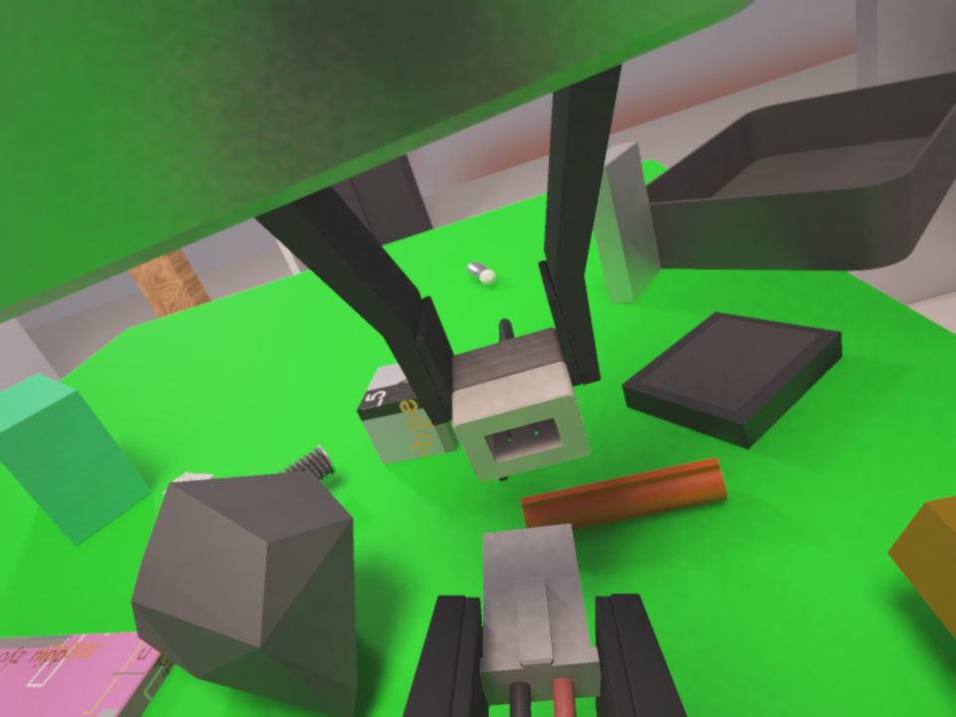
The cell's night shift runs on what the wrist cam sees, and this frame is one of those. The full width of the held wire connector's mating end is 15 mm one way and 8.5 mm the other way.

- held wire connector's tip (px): [529, 543]
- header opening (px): [523, 441]
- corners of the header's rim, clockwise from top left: [483, 436], [553, 417], [563, 445], [495, 463]
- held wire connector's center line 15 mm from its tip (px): [536, 624]
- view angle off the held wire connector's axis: 51°
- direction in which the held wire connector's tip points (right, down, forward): [0.01, -0.55, 0.84]
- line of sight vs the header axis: 46°
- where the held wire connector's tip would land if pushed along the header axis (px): [513, 427]
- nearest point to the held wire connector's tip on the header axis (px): [541, 556]

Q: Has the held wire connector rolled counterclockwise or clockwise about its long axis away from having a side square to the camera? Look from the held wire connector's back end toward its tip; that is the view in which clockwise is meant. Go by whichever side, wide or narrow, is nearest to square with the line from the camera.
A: counterclockwise

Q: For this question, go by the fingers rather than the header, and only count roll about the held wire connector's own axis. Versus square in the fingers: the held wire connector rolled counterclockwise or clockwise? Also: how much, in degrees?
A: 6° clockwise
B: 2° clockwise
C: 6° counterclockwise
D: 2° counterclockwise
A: C

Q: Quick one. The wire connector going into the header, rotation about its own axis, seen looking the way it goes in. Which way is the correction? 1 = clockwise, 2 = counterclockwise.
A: 2

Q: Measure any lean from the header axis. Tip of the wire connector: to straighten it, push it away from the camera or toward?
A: Toward

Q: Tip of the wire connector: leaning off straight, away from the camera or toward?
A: Away

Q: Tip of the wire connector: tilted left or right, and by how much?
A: Right by 2°

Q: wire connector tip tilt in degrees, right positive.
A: 2

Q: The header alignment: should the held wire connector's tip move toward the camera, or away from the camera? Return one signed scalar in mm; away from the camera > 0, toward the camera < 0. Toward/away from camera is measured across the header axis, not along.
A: 4.4

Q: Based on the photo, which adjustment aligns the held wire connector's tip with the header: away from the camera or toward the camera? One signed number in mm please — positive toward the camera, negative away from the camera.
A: -4.4
